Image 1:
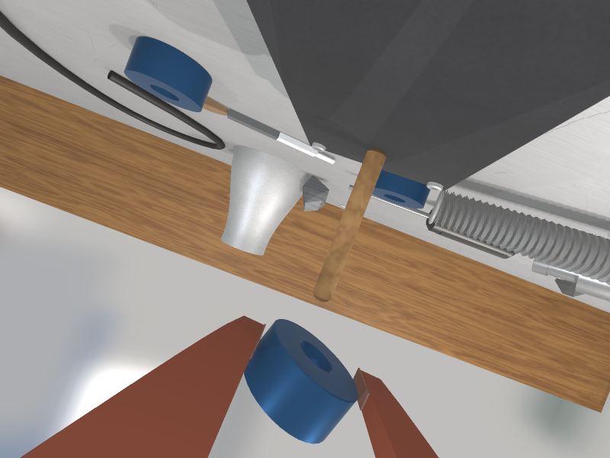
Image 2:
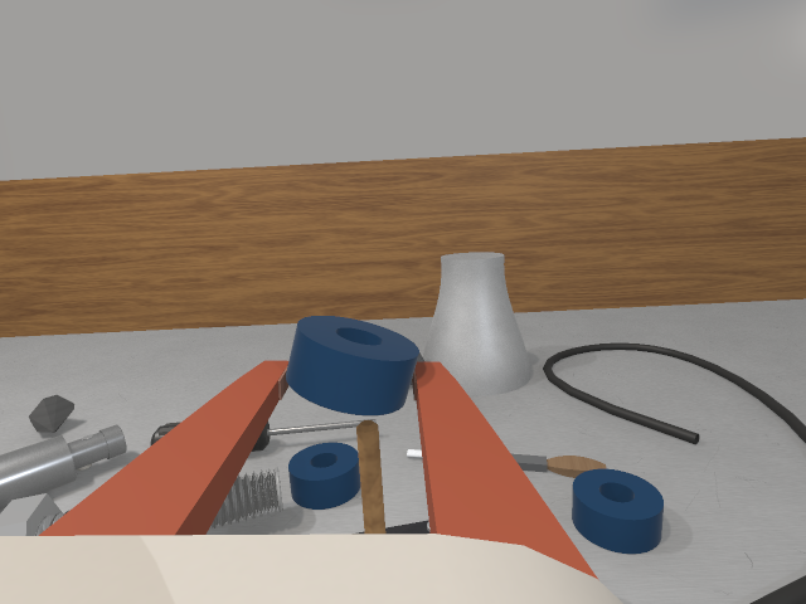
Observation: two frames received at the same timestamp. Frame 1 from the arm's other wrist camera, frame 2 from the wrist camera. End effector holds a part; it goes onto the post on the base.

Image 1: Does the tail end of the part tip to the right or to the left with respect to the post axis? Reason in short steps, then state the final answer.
Leading end at (316, 355)
10 mm back along its center line: (296, 379)
If it were straight, that would be at (305, 384)
The difference has a component of 9.5 px to the left
At about 3.16 px/mm, that's 9.5 / 3.16 = 3.0 mm
Its tail end leans asin(3.0 / 10) = 17° that way, so its leading end points to the right
Answer: Left

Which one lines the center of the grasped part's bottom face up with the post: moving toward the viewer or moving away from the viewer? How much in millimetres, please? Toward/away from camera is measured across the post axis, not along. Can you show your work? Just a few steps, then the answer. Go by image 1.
Image 1: leading end at (316, 355), post at (320, 299)
Image 2: leading end at (346, 386), post at (367, 422)
Let g be the gap along the axis, d the offset away from image 1's camera, and s the offset to the right in image 1
s ≈ 5.4 mm
In image 1 it looks 16.8 mm out along the axis: 0.98 g - 0.21 d + 0.01 s = 16.8
In image 2 it looks 10.6 mm out along the axis: 0.9 g + 0.44 d - 0.03 s = 10.6
Solving: g = 15.5 mm, d = -7.3 mm
Answer: Away, 7.3 mm

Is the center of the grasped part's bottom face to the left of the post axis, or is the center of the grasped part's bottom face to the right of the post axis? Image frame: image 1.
Right
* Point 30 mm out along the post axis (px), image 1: (289, 379)
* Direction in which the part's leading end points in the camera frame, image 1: [0.63, -0.78, -0.02]
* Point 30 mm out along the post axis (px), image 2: (360, 329)
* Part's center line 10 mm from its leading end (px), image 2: (355, 353)
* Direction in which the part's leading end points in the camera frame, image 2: [-0.26, 0.95, 0.18]
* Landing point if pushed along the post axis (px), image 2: (350, 436)
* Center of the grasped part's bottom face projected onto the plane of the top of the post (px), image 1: (333, 310)
